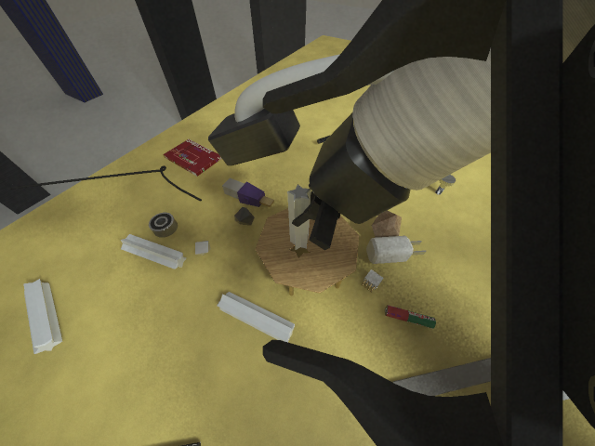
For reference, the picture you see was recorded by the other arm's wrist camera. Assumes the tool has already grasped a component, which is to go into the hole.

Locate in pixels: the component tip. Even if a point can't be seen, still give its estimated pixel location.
[299, 243]
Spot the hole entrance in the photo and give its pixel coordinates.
[300, 248]
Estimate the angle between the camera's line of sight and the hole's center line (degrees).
31 degrees
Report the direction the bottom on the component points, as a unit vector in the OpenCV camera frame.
[0.02, 0.59, 0.81]
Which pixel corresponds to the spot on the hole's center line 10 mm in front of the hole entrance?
[300, 243]
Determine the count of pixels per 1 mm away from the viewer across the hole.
0.8
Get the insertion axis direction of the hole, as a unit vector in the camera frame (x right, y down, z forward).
[0.00, 0.59, 0.80]
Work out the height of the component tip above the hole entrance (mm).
5.1 mm
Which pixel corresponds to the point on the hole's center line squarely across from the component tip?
[300, 245]
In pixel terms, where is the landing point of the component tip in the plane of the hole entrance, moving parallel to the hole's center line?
[299, 245]
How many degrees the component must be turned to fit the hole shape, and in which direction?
19° counterclockwise
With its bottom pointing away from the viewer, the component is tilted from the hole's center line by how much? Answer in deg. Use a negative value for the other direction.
1
